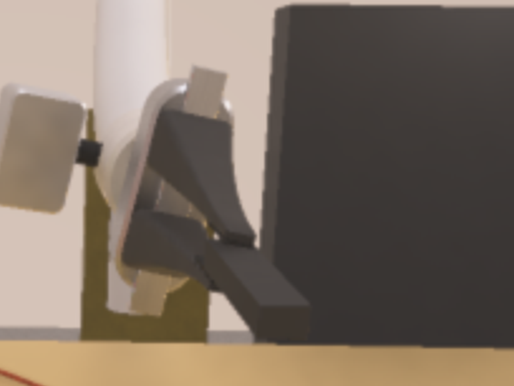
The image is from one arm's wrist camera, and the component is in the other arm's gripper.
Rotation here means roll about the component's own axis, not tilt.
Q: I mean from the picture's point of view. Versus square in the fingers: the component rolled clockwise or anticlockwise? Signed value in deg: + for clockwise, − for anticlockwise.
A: -11
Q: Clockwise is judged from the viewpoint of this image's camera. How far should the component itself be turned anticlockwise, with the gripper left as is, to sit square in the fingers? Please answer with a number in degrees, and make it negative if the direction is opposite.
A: -11
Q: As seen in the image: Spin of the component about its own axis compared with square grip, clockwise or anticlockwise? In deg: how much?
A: Anticlockwise, 11 degrees
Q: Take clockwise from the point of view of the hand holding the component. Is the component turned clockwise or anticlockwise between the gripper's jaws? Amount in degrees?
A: Clockwise, 11 degrees
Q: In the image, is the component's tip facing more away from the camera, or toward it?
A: Toward
